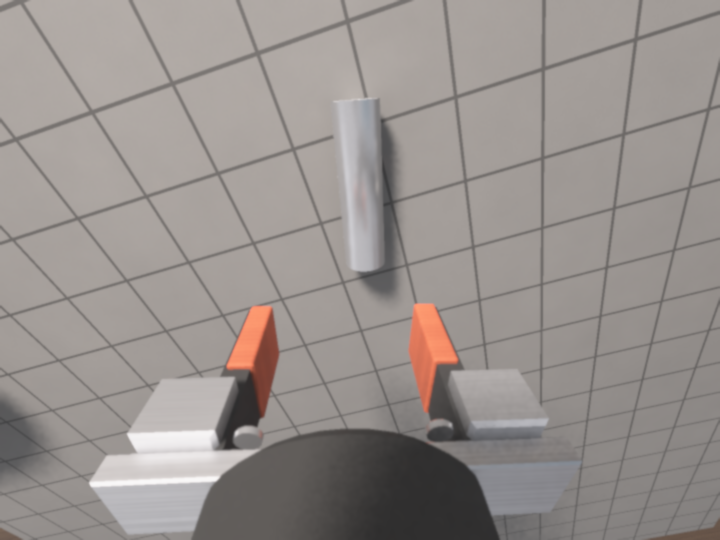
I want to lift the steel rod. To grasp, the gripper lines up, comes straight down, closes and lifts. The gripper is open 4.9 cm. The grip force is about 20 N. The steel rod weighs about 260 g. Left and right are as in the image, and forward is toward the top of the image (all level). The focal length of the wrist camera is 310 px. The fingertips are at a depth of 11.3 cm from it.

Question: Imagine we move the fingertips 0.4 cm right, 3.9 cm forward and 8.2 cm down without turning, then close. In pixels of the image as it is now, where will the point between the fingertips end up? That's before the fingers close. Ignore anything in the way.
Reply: [349, 172]

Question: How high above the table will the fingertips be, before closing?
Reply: 0.3 cm

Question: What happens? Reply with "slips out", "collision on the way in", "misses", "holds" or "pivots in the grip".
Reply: holds

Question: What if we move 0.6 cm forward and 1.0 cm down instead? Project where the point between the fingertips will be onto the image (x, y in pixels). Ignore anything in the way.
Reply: [344, 300]

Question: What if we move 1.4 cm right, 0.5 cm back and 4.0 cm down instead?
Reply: [372, 283]

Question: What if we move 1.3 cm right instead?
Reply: [379, 329]

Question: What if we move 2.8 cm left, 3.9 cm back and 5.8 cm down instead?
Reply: [297, 318]
